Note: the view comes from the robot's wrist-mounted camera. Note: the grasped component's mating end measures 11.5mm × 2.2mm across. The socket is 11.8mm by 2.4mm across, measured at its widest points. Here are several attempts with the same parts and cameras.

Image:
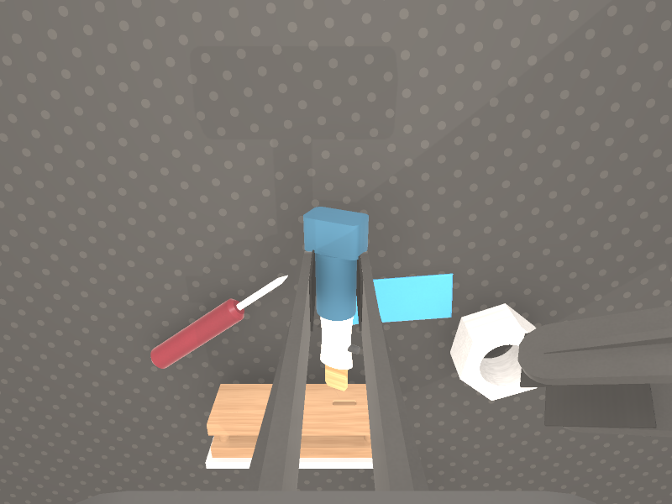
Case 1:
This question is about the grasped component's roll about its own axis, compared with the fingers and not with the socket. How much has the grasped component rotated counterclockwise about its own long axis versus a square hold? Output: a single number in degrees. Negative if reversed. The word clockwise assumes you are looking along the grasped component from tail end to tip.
-25
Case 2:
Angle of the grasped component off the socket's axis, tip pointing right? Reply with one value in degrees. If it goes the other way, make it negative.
0
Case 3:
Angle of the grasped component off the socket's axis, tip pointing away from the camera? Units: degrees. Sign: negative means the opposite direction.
+1
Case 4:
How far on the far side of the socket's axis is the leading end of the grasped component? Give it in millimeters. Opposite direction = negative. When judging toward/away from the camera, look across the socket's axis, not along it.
-4
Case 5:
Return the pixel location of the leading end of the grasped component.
(336, 387)
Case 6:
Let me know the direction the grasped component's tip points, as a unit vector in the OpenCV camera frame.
[0.00, 0.90, 0.43]
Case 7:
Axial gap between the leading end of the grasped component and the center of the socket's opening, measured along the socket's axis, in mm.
13 mm

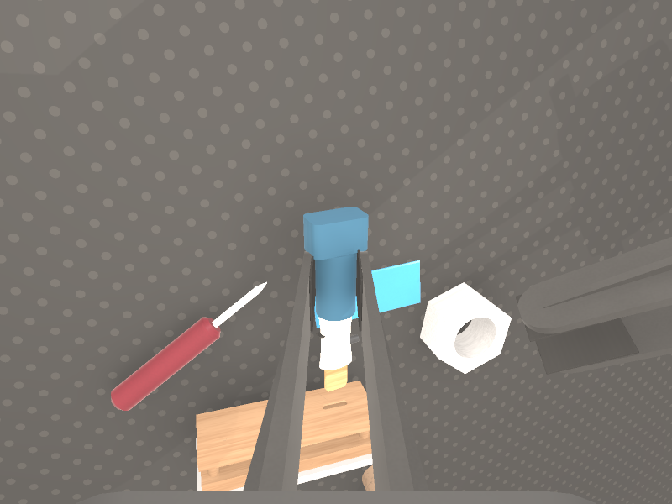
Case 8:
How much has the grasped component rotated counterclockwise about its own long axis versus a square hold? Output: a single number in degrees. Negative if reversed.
+25
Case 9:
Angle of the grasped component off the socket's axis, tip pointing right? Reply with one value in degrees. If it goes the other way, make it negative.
0
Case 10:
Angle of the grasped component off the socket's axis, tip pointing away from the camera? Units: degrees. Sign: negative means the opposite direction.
+3
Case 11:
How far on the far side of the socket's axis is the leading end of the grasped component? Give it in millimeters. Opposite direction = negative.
-2
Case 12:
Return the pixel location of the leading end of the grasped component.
(335, 388)
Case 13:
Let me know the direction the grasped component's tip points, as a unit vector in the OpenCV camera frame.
[0.00, 0.91, 0.42]
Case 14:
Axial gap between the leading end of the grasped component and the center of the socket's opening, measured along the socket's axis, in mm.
12 mm

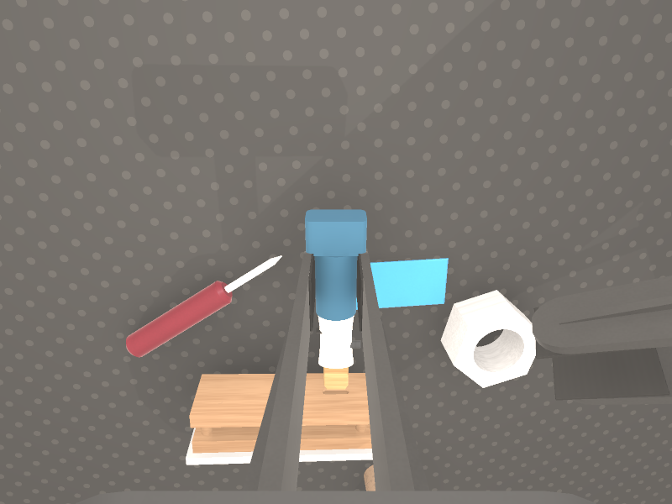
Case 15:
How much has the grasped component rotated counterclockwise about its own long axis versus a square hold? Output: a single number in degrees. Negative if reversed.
0
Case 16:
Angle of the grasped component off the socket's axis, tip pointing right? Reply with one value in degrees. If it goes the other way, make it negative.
+3
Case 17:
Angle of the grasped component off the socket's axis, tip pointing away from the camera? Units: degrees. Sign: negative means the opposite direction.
+2
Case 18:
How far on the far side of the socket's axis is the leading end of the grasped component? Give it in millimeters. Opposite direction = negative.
0
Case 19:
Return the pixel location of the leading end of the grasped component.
(336, 388)
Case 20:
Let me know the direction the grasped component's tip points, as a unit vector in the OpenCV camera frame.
[0.00, 0.91, 0.42]
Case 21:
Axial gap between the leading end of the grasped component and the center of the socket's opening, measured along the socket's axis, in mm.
2 mm
